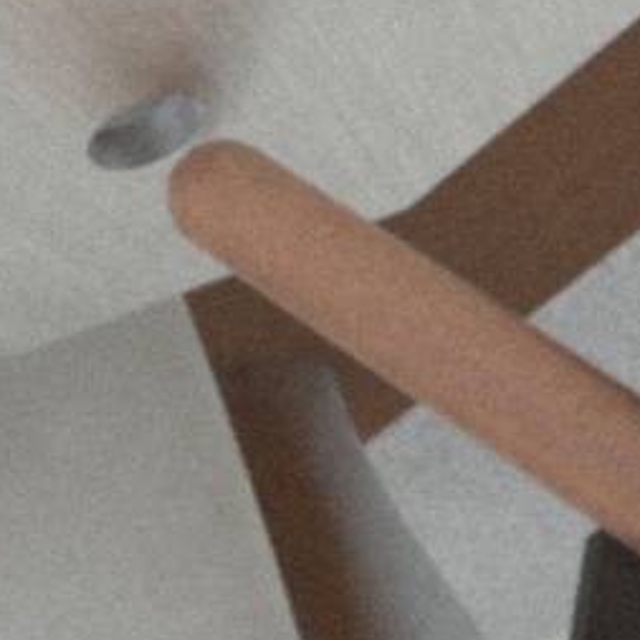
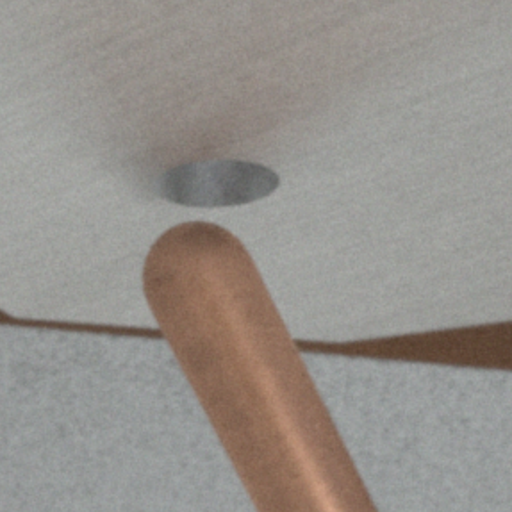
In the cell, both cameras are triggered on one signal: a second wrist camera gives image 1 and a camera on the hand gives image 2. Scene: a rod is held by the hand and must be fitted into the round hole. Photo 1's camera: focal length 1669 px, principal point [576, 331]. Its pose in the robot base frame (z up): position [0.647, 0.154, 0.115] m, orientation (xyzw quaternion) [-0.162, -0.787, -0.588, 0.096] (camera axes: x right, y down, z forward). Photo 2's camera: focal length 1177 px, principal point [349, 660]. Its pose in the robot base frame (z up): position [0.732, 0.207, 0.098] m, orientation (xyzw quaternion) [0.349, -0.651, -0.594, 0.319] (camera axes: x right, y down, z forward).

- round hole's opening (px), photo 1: [146, 133]
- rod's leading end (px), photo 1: [187, 171]
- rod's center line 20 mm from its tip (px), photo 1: [389, 306]
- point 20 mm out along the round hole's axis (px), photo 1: [269, 377]
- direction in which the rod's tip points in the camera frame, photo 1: [-0.77, -0.49, 0.42]
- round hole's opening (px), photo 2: [216, 185]
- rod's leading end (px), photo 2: [172, 227]
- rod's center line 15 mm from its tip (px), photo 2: [272, 423]
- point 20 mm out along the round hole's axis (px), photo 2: [242, 484]
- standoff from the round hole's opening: 1.6 mm
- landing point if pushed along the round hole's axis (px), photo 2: [170, 205]
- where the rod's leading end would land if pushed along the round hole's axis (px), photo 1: [178, 153]
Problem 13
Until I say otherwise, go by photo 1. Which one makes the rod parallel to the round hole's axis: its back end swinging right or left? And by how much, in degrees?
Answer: 22.7° left
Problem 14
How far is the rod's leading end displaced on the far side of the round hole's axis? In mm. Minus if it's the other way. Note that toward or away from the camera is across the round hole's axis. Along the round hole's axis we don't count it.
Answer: 4.5
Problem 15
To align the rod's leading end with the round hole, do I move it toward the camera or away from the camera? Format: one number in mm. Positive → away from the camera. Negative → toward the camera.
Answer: -4.5
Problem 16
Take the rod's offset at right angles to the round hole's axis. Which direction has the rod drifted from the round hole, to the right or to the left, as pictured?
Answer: It has drifted to the right.
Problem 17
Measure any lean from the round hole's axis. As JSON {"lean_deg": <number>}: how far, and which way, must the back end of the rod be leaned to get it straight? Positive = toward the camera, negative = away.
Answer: {"lean_deg": -15.1}
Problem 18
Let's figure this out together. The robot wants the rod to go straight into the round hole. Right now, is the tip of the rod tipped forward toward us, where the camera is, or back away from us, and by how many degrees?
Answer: Back away from us, 15.1 degrees.
